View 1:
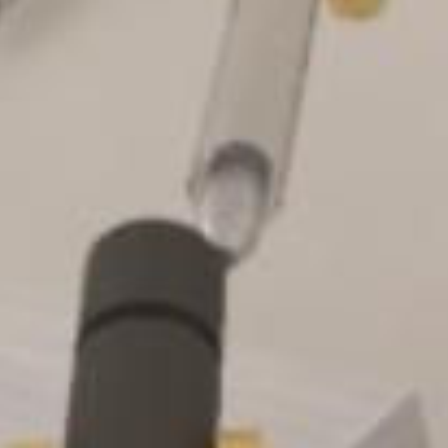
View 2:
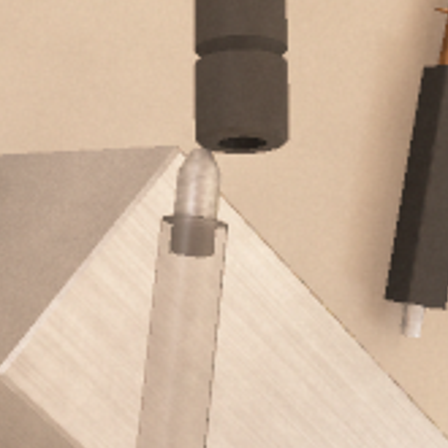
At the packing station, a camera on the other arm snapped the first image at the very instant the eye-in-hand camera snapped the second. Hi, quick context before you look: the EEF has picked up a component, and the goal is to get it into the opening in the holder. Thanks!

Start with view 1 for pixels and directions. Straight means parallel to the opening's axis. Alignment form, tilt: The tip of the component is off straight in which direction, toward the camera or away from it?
The tip is off straight by 2° toward the camera.
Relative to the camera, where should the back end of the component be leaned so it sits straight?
Toward the camera
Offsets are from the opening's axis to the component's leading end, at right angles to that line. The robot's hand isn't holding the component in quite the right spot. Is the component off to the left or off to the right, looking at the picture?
It's off to the right.
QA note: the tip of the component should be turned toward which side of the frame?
Right
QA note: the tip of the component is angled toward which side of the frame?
Left
